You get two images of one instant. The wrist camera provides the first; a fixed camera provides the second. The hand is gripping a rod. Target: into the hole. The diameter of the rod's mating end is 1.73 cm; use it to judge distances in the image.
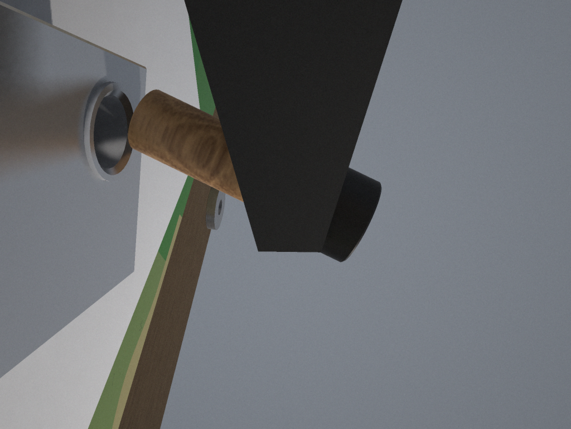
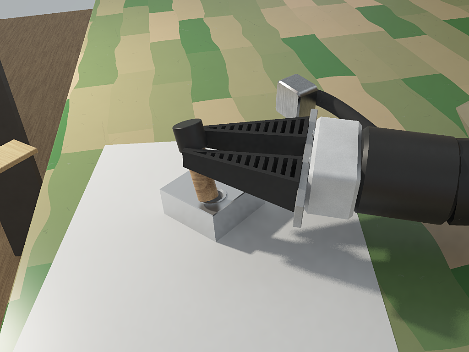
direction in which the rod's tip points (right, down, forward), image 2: [0.25, 0.91, 0.33]

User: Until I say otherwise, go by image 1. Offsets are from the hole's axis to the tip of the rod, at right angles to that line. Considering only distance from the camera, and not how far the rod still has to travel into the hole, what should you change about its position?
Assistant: Move it closer to the camera

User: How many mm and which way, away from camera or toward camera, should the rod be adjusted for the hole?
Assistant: 8 mm toward the camera.
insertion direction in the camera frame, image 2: [0.07, 0.83, 0.56]
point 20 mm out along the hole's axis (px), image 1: (195, 144)

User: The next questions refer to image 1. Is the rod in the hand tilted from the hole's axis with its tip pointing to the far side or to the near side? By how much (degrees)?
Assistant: far side, 3°

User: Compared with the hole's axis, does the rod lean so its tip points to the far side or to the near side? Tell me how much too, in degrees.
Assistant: far side, 3°
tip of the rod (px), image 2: (208, 197)

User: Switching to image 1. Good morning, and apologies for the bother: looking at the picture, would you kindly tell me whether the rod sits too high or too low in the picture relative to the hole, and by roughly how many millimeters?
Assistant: Too high, by 4 mm

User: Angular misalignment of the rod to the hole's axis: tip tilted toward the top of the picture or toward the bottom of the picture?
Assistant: up

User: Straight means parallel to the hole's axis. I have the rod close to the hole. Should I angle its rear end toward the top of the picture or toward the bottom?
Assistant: Top
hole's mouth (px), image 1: (116, 133)
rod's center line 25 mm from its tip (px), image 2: (200, 169)
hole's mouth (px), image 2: (212, 194)
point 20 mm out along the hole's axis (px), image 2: (209, 174)
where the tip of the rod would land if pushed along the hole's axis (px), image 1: (131, 118)
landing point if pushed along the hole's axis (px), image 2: (208, 201)
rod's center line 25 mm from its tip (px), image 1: (230, 160)
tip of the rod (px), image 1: (147, 120)

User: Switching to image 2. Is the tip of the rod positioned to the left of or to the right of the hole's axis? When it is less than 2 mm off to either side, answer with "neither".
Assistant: left

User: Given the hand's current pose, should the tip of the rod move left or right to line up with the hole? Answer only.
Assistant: right
